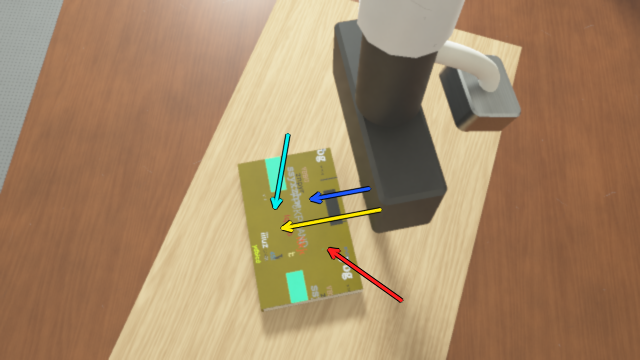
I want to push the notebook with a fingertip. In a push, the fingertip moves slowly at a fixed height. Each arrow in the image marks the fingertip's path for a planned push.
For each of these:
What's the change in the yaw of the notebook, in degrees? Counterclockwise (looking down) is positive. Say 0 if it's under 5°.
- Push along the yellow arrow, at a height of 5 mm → 0
